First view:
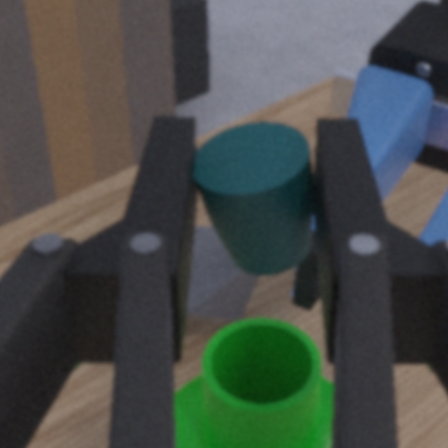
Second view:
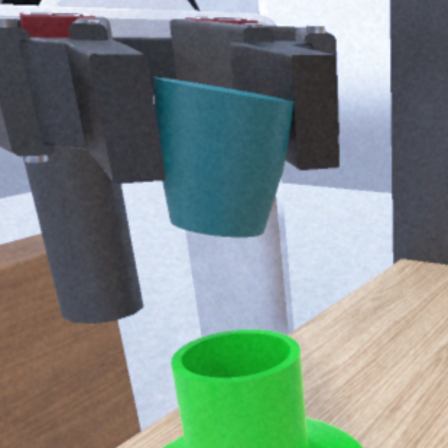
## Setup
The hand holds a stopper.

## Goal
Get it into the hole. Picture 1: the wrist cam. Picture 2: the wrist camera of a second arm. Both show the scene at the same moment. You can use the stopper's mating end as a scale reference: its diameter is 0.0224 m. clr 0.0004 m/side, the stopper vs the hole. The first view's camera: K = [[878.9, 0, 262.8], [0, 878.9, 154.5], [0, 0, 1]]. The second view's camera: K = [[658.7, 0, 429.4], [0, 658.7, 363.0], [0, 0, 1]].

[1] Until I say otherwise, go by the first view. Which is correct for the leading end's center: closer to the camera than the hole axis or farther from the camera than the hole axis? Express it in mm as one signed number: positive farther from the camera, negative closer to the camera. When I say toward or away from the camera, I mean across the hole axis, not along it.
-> 6

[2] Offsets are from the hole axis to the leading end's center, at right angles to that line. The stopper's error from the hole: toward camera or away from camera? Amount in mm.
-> Away from camera, 6 mm.

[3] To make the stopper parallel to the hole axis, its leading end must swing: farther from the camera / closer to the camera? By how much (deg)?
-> 0 degrees

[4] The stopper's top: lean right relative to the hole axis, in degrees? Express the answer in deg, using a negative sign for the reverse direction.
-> -10

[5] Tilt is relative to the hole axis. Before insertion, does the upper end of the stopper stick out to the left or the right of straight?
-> left

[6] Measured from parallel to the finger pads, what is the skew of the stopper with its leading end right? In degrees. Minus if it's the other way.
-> 10
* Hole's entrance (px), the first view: [261, 362]
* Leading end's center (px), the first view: [270, 247]
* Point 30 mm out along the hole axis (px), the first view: [263, 265]
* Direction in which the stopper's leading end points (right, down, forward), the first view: [0.17, 0.80, 0.58]
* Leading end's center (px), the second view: [218, 226]
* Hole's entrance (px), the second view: [236, 353]
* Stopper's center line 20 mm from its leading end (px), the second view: [224, 116]
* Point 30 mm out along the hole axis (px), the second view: [219, 217]
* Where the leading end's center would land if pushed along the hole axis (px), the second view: [236, 365]
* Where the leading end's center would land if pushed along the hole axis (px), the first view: [268, 342]

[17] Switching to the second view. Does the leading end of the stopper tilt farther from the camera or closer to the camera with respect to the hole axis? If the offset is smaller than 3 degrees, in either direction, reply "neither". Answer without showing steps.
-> neither

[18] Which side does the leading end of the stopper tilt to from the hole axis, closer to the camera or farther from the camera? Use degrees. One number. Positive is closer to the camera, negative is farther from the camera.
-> 2

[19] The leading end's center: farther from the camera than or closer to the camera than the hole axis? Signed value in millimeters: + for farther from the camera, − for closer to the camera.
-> -6

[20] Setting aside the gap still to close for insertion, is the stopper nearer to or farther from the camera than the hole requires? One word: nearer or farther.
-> nearer
